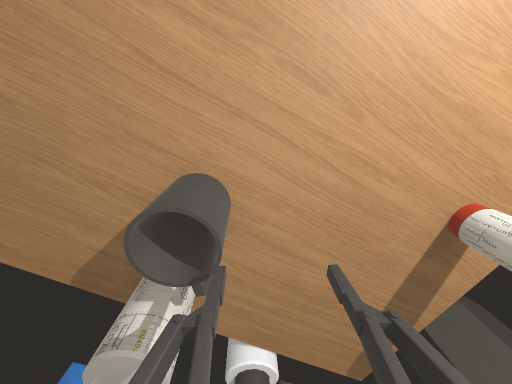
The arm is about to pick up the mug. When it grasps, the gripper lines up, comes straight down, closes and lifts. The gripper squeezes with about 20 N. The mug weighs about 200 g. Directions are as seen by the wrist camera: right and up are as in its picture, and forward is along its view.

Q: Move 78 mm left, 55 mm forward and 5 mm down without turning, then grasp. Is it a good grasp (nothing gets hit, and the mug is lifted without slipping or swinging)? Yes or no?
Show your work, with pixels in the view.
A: Open fingertips: [158, 255] and [233, 254]
Their height above the table: 46 mm
Way in: clear.
The fingers overlap it by 42 mm from their tips.
Width at the pads: 31 mm
Once gripped, the pads press on it head-on.
Weight: about 200 g
Center of mass: [192, 224], 29 mm horizontally from the middle of where it's gripped
The pads can hold that.
Answer: Yes
